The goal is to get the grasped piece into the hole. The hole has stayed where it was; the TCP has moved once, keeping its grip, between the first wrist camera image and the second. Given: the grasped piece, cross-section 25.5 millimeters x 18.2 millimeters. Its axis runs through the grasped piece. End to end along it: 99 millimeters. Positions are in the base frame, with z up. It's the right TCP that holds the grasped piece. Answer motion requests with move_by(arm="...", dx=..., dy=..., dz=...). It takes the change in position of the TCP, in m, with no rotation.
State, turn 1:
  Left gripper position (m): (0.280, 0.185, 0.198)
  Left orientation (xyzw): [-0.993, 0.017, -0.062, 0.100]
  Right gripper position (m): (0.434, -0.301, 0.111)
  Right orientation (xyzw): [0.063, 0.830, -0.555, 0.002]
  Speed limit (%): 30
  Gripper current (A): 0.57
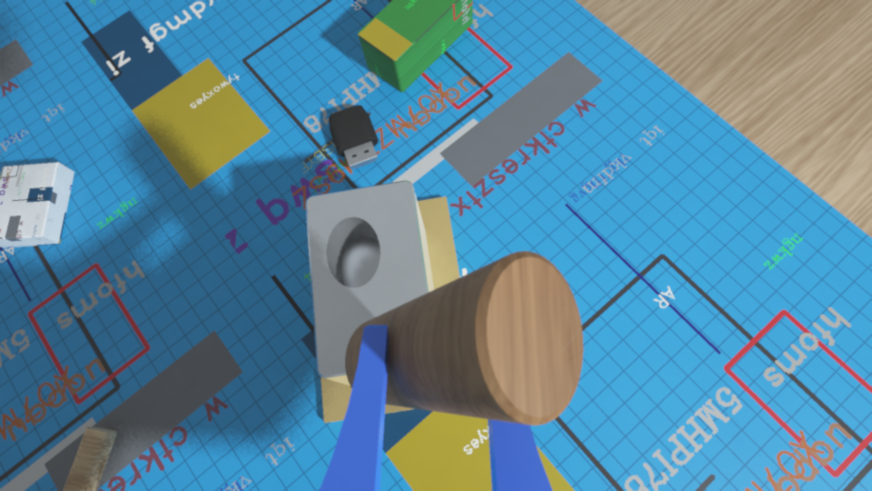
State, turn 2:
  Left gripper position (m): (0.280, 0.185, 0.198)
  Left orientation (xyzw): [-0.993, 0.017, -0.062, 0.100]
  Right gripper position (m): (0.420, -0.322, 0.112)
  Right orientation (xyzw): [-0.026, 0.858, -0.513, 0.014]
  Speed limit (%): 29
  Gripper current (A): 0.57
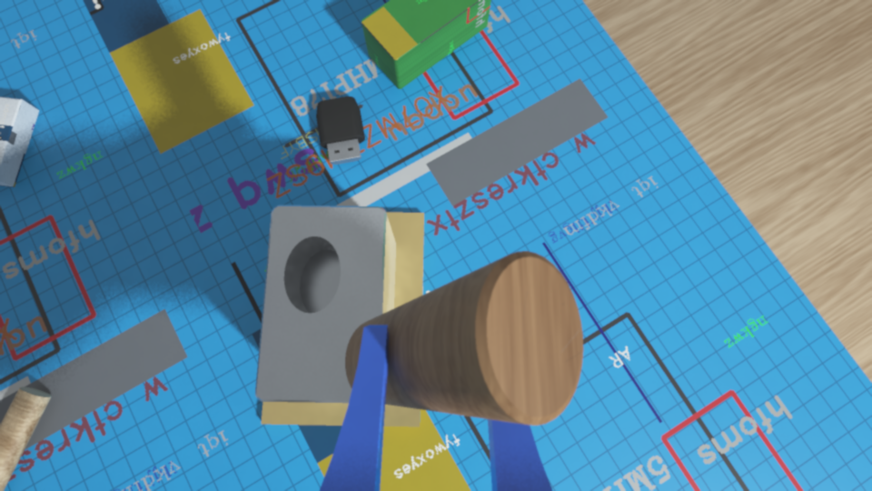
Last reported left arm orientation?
[-0.993, 0.017, -0.062, 0.100]
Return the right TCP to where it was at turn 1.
move_by(arm="right", dx=0.014, dy=0.021, dz=-0.001)
